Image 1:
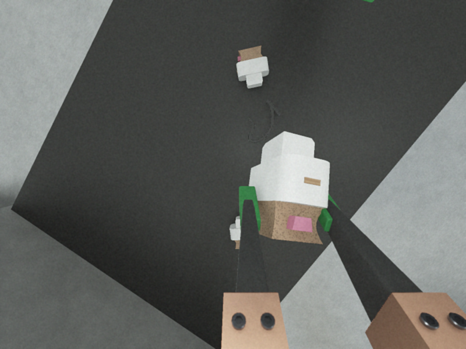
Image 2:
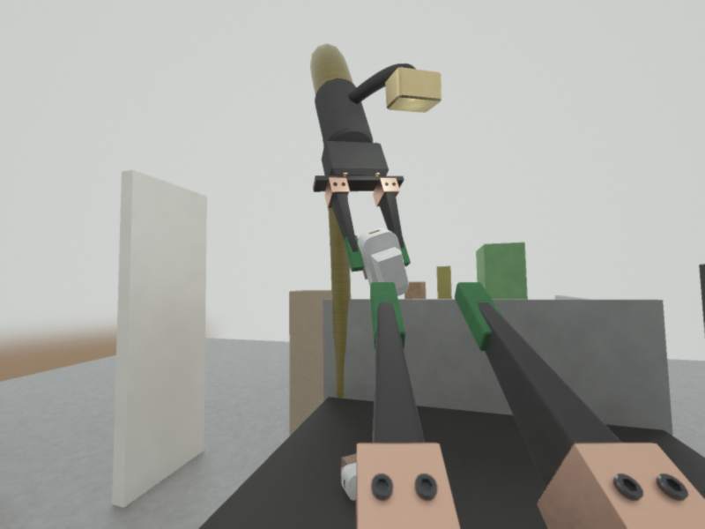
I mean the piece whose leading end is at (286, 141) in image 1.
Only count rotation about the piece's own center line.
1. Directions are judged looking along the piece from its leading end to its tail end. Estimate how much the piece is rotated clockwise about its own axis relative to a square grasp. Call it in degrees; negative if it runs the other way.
-16.3
